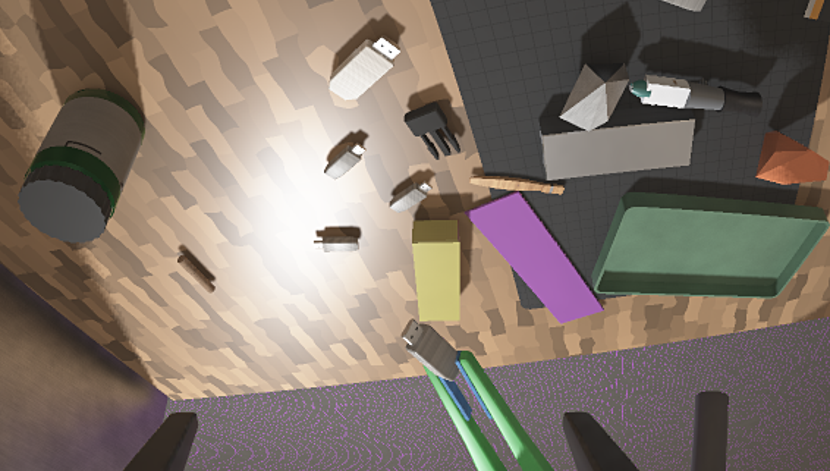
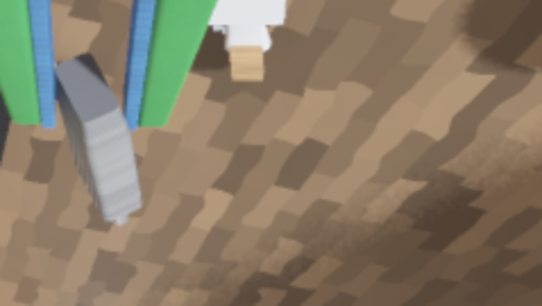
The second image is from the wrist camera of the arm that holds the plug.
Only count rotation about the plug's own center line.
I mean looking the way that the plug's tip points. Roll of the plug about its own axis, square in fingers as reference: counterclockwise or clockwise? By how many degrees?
counterclockwise, 25 degrees
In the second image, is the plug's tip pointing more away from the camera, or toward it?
away
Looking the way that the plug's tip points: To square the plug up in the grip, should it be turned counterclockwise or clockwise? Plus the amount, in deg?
clockwise, 25 degrees
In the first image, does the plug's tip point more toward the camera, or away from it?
toward
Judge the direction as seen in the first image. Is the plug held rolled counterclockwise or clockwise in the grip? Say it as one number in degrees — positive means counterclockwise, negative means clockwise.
-25
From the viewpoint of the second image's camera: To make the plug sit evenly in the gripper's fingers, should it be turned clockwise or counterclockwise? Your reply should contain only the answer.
clockwise
